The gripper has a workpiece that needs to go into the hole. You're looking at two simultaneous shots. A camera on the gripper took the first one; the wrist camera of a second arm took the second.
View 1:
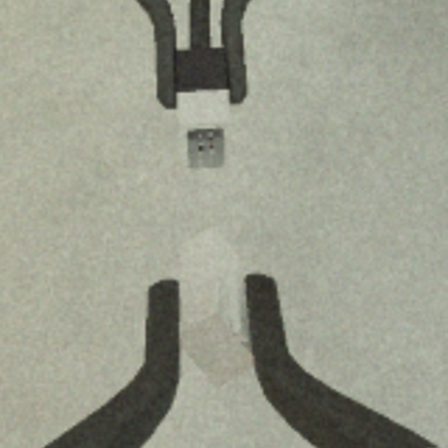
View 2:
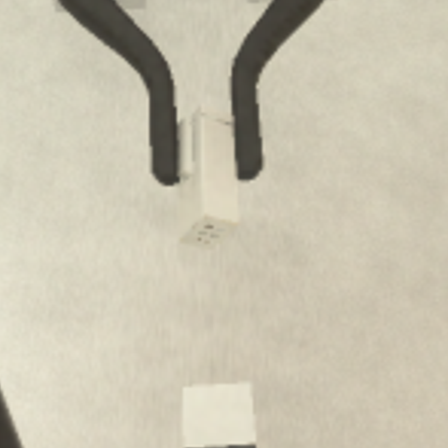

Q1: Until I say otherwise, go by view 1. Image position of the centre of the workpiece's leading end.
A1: (212, 255)
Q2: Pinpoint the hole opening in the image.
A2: (206, 148)
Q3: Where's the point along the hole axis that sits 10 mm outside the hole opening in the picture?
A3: (209, 186)
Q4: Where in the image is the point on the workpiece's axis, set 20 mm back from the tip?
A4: (216, 344)
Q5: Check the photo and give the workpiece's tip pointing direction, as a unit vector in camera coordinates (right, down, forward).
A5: [-0.01, -0.35, 0.94]
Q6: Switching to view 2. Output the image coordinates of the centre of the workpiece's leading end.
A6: (208, 234)
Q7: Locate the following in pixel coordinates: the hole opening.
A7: (217, 408)
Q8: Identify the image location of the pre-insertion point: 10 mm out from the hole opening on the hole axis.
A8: (214, 351)
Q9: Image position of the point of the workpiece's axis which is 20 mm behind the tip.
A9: (204, 133)
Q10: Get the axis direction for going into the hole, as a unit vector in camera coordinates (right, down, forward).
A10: [0.07, 0.70, -0.71]
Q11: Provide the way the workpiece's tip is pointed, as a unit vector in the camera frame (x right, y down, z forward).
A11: [0.05, 0.83, -0.55]
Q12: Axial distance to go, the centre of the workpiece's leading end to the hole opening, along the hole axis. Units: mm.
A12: 29.7 mm
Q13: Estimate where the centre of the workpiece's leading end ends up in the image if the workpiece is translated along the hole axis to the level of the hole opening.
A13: (218, 392)
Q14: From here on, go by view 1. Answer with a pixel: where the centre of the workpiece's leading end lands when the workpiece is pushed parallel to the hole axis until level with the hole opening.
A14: (204, 131)
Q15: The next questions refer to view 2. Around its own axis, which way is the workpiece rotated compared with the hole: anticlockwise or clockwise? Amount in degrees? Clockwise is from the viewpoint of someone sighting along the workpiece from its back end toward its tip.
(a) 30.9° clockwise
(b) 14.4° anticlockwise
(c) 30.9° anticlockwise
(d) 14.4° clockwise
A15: c
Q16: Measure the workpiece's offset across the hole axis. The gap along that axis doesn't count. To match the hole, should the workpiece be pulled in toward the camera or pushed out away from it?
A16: Pushed out
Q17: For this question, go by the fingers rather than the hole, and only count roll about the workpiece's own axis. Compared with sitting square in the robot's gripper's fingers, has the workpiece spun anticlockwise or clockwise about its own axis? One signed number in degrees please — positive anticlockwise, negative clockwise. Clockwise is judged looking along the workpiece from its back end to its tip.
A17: +30.8
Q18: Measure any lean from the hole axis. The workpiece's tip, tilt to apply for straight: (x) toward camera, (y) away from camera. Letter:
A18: x
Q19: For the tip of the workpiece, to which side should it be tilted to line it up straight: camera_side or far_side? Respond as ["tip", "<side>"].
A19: ["tip", "camera_side"]
